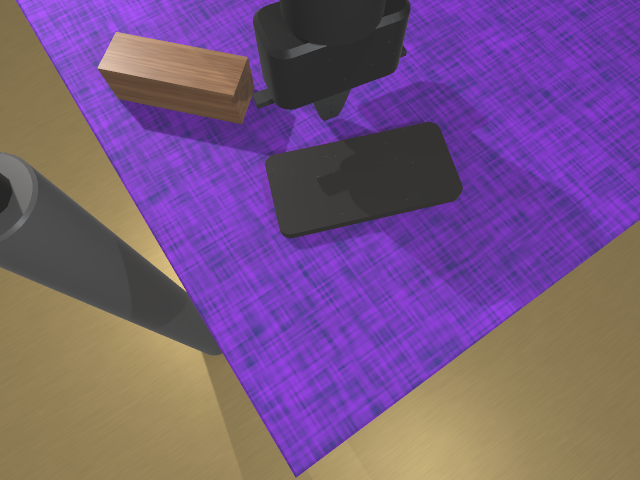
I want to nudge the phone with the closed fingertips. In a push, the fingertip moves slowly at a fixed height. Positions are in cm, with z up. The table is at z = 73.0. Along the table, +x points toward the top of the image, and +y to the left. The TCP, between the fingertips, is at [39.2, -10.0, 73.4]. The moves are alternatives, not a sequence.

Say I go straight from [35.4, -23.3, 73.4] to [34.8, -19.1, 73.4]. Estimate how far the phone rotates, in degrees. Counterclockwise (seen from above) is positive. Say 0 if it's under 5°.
0

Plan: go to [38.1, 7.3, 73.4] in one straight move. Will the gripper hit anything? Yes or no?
Yes

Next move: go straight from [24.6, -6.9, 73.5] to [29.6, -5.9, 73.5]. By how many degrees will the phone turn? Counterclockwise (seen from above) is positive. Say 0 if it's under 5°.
-13

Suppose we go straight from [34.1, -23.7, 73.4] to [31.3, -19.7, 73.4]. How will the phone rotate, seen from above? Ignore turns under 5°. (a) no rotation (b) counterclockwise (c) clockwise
c

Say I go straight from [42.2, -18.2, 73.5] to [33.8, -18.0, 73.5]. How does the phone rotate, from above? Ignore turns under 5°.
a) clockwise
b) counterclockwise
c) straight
a

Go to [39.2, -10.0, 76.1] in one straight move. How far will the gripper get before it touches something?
All the way

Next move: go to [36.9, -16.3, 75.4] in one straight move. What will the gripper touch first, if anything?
Nothing

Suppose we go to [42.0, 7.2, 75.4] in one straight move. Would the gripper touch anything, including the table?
Yes

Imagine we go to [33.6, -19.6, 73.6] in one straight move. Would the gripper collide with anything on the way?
Yes
